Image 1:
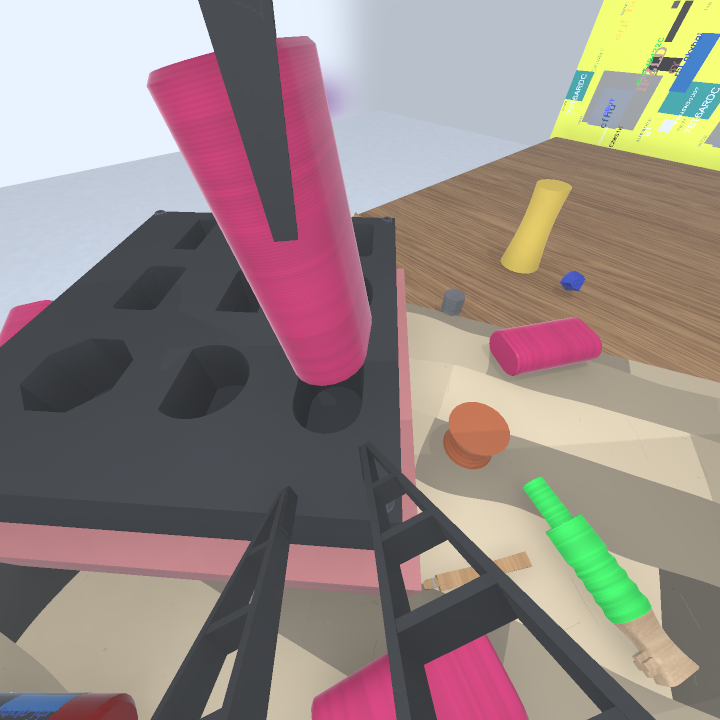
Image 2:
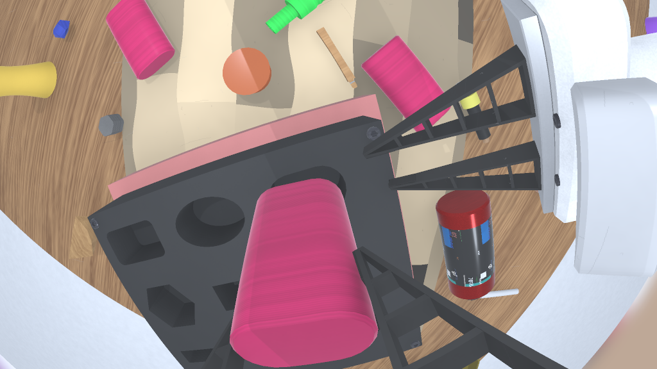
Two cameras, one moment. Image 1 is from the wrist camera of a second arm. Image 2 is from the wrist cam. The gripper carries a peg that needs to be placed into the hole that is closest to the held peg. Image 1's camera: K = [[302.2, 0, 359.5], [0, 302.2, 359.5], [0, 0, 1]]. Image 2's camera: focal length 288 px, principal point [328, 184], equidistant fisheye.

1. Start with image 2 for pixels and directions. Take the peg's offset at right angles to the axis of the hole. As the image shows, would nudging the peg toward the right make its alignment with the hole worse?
No

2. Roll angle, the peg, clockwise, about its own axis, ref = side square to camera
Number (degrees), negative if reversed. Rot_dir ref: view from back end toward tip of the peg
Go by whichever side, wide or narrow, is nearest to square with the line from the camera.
-13

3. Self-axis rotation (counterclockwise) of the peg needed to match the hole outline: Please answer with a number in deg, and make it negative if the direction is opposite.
4

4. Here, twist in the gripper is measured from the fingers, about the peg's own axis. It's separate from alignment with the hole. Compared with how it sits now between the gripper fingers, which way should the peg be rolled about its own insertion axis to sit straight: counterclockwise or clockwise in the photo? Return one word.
counterclockwise

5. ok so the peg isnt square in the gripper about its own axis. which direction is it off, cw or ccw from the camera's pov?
cw

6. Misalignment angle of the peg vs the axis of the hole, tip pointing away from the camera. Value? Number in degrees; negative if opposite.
-11

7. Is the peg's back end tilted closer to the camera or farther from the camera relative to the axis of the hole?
Farther

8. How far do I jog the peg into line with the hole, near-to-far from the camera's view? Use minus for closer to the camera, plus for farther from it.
+2 mm

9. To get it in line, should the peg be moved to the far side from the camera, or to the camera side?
To the far side from the camera, 2 mm.

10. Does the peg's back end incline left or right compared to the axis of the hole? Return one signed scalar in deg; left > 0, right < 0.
-1

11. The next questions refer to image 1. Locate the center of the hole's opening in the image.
[330, 385]

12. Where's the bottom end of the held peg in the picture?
[335, 342]

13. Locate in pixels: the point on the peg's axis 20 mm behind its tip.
[318, 292]

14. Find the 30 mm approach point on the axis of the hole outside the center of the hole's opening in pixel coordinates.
[322, 326]

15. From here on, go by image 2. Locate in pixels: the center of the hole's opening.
[307, 194]

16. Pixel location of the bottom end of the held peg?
[299, 204]

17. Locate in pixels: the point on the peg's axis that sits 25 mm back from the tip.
[299, 240]

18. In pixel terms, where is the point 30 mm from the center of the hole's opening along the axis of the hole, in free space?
[307, 217]

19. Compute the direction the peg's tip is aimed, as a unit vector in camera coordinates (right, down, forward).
[-0.09, -0.46, 0.88]

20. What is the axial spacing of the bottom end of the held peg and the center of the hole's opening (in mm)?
21

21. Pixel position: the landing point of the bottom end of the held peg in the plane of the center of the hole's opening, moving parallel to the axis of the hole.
[300, 190]

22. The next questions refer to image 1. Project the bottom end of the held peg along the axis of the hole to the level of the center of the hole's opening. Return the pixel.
[338, 379]

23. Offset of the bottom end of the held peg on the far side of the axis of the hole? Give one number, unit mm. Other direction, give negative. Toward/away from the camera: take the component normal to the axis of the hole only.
2

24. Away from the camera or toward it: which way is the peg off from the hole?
away

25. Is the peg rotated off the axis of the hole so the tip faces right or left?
Right

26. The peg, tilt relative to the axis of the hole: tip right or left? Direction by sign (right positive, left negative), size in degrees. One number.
10
